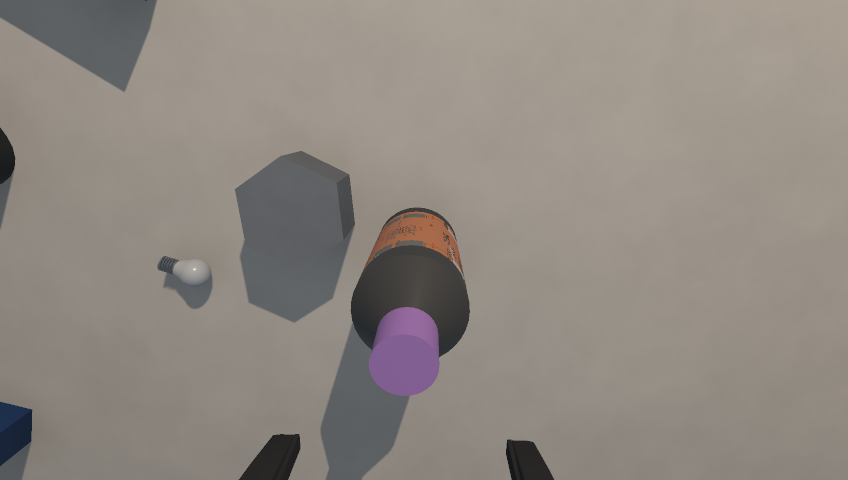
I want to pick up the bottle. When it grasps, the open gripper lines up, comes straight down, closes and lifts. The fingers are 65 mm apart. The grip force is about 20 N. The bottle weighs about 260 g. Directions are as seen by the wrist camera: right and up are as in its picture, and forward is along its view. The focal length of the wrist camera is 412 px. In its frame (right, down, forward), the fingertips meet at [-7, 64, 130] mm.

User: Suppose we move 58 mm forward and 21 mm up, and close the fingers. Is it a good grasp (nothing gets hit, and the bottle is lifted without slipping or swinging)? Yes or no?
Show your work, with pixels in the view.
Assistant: Open fingertips: [337, 334] and [480, 337]
Their height above the table: 136 mm
Way in: clear.
The fingers overlap it by 25 mm from their tips.
Width at the pads: 27 mm
Once gripped, the pads press on it head-on.
Weight: about 260 g
Center of mass: [413, 277], 1 mm horizontally from the middle of where it's gripped
The pads can hold that.
Answer: Yes

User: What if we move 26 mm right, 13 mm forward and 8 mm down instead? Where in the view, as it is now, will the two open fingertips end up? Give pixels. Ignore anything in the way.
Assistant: [386, 445] and [574, 450]

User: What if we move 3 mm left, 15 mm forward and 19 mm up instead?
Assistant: [305, 366] and [489, 371]

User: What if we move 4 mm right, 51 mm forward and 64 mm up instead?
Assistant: [344, 237] and [492, 240]

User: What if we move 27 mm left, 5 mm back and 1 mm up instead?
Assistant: [208, 445] and [421, 451]

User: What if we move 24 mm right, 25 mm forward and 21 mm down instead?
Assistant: [383, 464] and [556, 468]

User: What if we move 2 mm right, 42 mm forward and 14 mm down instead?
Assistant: [336, 423] and [491, 427]
